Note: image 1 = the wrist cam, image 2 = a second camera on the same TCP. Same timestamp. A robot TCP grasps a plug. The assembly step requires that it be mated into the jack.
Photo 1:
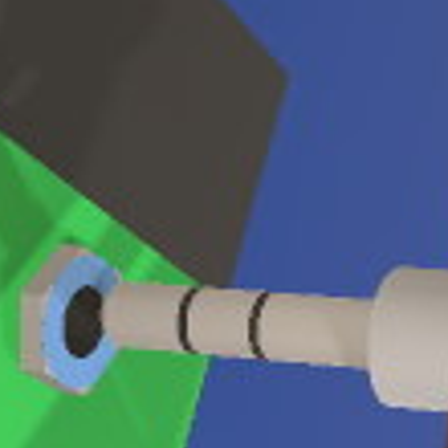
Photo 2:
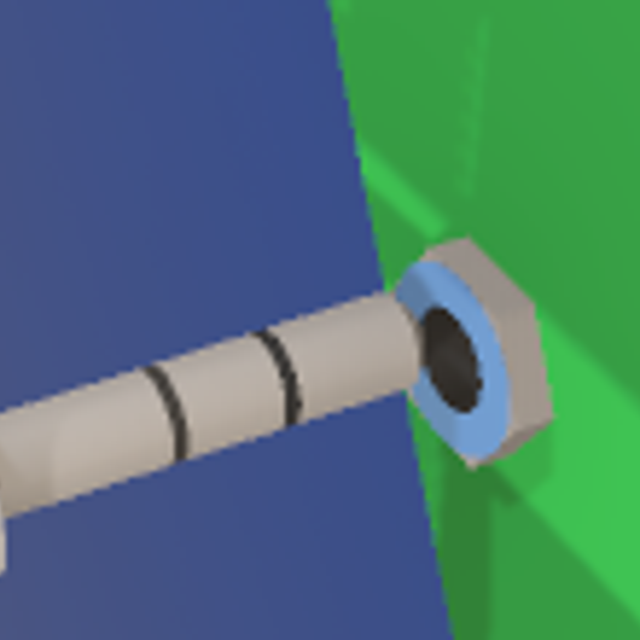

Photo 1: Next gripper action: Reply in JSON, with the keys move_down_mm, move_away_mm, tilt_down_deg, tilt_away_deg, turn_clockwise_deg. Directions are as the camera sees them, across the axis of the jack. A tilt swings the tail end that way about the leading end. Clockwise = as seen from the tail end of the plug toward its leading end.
{"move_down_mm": 1.2, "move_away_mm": -2.2, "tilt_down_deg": 2, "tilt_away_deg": 0, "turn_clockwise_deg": 0}
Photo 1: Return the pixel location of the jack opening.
x=84, y=322
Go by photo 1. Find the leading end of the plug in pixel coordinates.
x=113, y=313
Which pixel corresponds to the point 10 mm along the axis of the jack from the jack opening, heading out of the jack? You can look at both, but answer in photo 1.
x=174, y=333
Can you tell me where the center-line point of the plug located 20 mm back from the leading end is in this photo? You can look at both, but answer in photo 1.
x=298, y=328
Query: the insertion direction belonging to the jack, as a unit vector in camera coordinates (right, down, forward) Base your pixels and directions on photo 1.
[-0.94, -0.11, 0.32]
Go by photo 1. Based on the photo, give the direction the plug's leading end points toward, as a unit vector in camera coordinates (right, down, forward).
[-0.95, -0.07, 0.32]
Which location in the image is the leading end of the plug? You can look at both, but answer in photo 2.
x=407, y=335
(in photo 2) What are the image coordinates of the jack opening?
x=450, y=359
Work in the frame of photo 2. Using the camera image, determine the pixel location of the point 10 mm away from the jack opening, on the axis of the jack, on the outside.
x=306, y=406
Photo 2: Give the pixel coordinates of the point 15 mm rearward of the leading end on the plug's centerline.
x=189, y=406
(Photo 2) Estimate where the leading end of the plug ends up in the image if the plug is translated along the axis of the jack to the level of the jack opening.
x=430, y=328
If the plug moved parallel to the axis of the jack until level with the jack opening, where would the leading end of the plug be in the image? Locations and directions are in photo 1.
x=99, y=311
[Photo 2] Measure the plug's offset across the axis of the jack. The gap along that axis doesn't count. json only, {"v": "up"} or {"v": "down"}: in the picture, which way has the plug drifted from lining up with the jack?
{"v": "up"}
